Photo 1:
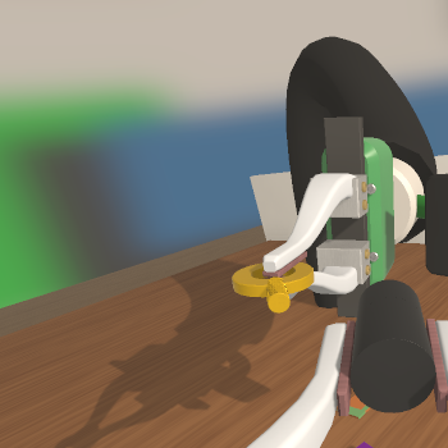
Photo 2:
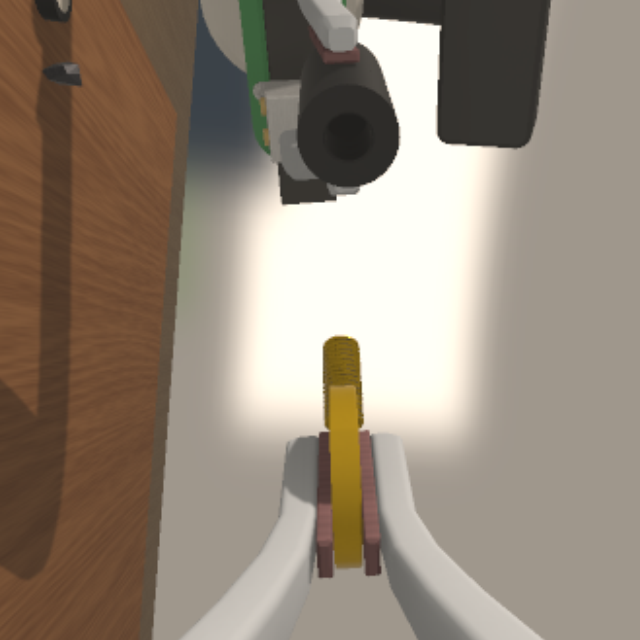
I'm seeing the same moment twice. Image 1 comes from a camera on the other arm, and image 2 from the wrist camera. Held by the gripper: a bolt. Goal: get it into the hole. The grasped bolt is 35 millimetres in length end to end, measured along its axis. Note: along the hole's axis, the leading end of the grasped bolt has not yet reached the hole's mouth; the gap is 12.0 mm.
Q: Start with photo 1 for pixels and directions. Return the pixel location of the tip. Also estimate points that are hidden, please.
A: [279, 303]
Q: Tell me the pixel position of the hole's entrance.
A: [389, 309]
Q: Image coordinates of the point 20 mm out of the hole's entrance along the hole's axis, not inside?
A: [387, 281]
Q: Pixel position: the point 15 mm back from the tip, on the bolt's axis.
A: [275, 285]
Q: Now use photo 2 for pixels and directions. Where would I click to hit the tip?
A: [341, 345]
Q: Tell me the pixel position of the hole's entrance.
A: [348, 138]
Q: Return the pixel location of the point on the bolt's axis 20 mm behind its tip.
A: [345, 456]
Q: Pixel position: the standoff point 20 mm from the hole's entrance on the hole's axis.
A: [355, 192]
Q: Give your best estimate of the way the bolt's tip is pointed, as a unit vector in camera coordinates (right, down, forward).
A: [-0.06, -0.80, 0.60]
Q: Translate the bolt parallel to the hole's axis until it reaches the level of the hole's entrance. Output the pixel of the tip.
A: [338, 305]
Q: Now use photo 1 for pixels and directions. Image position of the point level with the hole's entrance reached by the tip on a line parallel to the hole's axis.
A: [268, 322]
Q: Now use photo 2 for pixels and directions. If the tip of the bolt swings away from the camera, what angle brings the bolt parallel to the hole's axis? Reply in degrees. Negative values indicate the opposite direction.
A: 15.8
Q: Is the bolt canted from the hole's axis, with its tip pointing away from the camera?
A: no
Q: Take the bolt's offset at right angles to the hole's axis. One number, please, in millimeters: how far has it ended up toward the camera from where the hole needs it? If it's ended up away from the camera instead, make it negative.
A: -29.1 mm
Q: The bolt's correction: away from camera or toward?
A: Toward the camera.
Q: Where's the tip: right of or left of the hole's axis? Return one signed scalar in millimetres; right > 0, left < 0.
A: -3.6
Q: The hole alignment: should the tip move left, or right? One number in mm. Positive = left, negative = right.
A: -3.6
